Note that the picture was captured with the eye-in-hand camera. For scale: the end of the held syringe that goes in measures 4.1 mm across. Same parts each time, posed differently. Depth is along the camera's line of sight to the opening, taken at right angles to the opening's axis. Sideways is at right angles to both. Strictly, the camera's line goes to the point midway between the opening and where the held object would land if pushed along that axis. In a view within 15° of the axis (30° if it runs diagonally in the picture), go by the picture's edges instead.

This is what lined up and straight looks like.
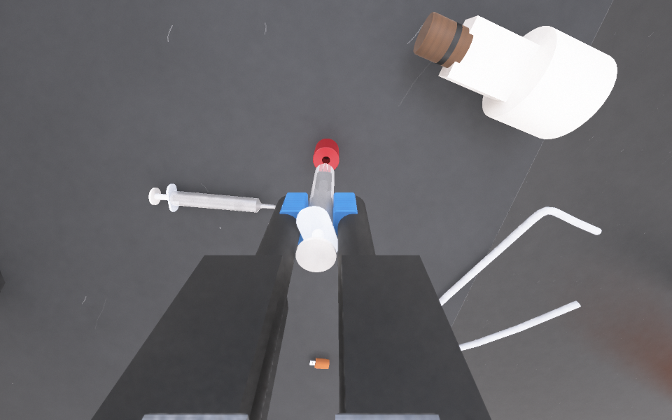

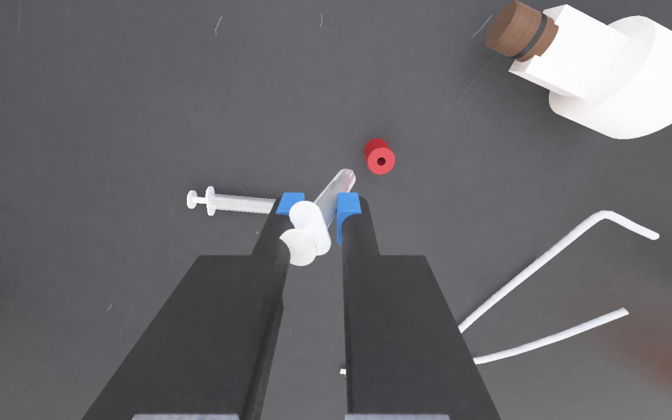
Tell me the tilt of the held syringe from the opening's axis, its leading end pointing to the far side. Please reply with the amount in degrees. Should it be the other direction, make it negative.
7.9
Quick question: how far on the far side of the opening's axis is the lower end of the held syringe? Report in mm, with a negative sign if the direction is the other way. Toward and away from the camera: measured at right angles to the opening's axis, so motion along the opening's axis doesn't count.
0.2
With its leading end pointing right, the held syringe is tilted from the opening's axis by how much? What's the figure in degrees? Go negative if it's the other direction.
12.0
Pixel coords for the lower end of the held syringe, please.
(350, 171)
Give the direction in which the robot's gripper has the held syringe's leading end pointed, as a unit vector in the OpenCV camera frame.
[0.24, -0.40, 0.89]
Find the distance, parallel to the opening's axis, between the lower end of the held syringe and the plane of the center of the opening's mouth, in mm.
0.6 mm

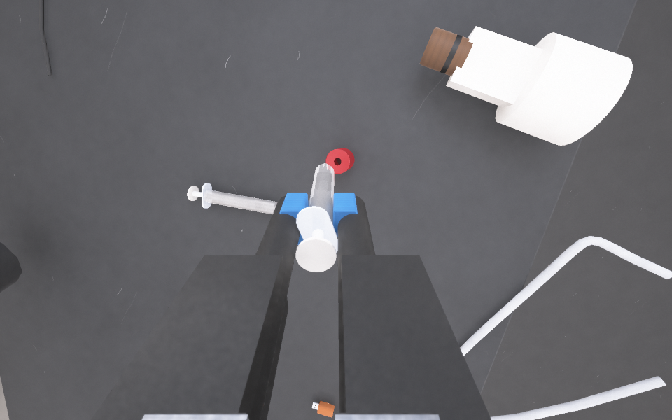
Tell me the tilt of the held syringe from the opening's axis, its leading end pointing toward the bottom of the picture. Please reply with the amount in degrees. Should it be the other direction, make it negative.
-14.0
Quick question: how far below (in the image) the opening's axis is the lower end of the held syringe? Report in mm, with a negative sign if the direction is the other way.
0.9
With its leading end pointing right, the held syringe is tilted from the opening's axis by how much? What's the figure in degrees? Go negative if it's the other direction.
-11.4
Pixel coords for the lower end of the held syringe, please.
(325, 165)
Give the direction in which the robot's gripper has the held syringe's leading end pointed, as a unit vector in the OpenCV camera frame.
[0.00, -0.47, 0.88]
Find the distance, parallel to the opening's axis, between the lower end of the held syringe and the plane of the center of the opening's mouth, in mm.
Can't tell exactly when looking along the axis: probably 7 to 30 mm. A look from the side would help.

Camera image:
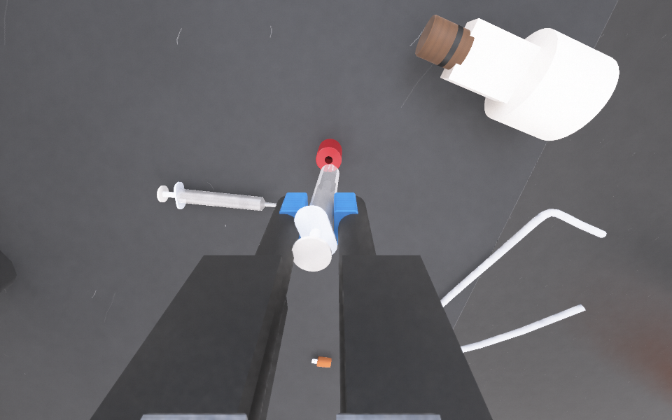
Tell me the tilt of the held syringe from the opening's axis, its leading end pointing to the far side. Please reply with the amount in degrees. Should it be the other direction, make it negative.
0.0
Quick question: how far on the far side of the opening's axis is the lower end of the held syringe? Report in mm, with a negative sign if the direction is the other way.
-0.8
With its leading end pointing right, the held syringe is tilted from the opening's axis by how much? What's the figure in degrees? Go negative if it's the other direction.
1.8
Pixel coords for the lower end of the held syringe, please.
(331, 166)
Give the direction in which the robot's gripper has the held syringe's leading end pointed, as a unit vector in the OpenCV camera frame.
[0.06, -0.46, 0.89]
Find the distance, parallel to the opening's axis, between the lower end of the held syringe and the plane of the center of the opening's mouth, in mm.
15.2 mm

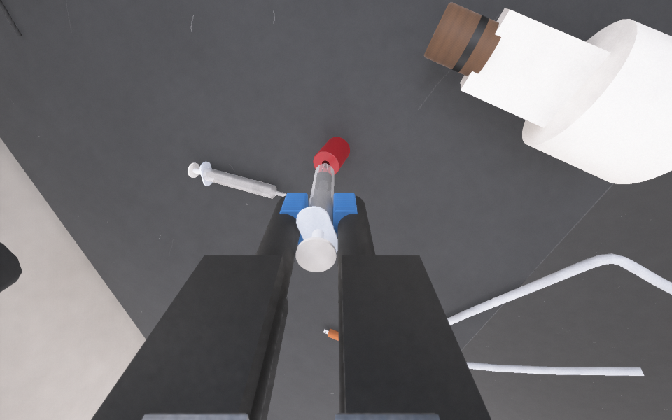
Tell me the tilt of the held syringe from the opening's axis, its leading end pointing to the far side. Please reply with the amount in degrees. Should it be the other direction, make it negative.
19.3
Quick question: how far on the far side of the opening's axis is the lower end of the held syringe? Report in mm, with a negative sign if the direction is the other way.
0.2
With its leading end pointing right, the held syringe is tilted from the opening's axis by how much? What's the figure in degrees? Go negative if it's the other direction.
-9.9
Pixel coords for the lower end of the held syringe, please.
(325, 165)
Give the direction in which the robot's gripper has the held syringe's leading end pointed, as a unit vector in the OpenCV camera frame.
[0.00, -0.47, 0.88]
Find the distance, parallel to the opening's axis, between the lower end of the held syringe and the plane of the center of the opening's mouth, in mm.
0.8 mm

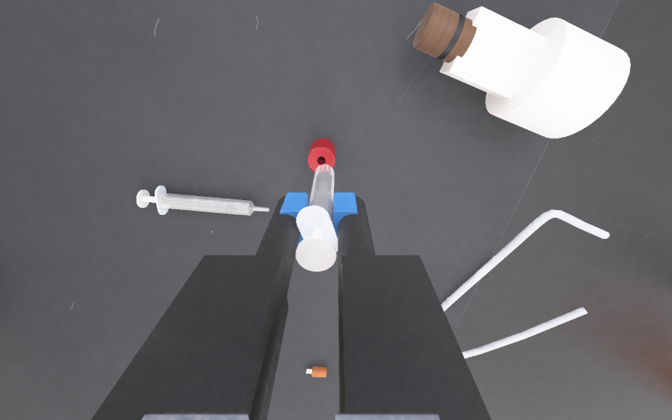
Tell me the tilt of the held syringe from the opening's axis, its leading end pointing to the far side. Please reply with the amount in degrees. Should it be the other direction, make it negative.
0.0
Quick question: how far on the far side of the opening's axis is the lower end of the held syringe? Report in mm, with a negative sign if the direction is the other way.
2.9
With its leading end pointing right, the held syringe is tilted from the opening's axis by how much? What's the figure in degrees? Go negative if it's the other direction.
0.0
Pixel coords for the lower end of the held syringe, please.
(325, 166)
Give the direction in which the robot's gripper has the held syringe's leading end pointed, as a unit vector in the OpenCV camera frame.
[0.00, -0.46, 0.89]
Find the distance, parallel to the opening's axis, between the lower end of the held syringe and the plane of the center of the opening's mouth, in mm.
1.5 mm

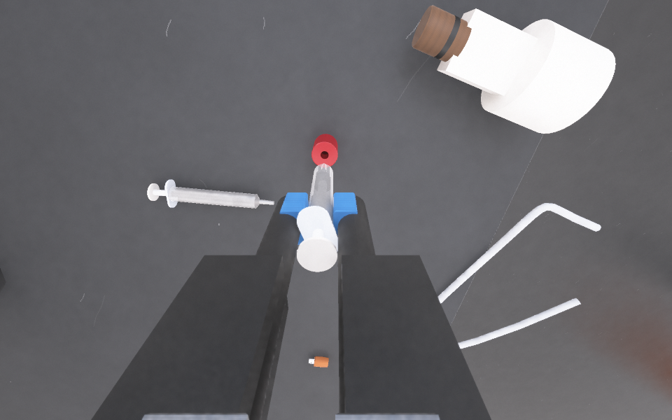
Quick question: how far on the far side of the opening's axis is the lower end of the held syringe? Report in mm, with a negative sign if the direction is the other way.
3.7
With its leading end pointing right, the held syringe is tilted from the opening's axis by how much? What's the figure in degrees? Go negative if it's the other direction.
-0.7
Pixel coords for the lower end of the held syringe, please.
(324, 165)
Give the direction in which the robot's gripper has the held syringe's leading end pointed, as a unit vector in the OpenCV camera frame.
[-0.01, -0.46, 0.89]
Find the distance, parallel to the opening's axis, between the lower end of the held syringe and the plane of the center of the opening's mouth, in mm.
Can't tell exactly from this far: probably 0 to 17 mm. A closer look would settle it.
